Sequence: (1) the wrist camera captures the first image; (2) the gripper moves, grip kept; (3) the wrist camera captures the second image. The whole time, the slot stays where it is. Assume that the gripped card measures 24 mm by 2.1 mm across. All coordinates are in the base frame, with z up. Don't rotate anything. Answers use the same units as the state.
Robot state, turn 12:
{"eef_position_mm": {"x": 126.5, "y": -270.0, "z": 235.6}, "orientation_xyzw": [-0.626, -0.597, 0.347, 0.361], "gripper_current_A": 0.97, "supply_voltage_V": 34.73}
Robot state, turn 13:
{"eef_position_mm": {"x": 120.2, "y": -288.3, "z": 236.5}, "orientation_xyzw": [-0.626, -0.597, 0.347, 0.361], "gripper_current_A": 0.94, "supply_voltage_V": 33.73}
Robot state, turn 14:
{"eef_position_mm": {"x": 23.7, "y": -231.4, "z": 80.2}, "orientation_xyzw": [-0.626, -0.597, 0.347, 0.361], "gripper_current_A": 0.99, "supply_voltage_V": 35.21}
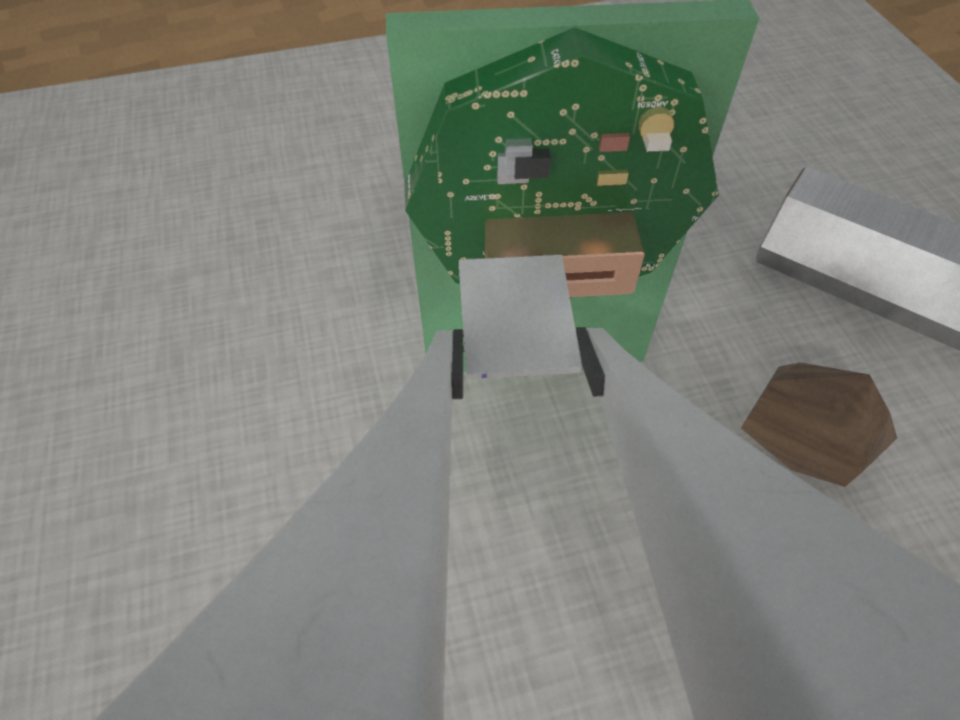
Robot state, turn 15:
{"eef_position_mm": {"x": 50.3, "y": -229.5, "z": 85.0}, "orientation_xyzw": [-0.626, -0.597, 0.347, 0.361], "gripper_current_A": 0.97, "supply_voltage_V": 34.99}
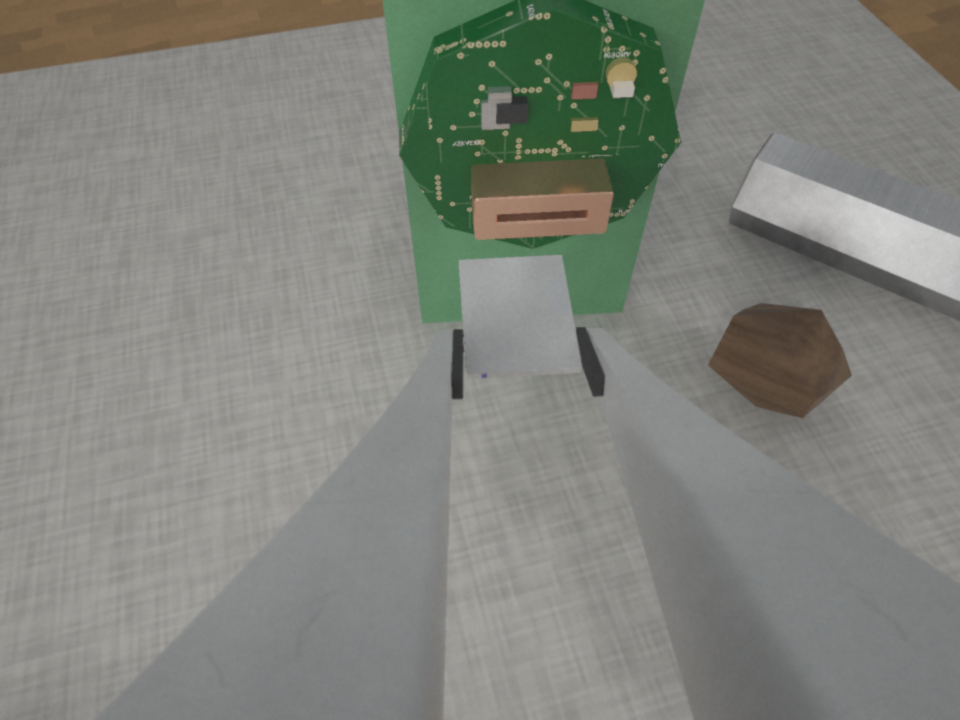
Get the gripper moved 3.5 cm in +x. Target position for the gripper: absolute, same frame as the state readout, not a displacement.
{"x": 85.3, "y": -229.5, "z": 85.0}
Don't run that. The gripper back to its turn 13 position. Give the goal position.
{"x": 120.2, "y": -288.3, "z": 236.5}
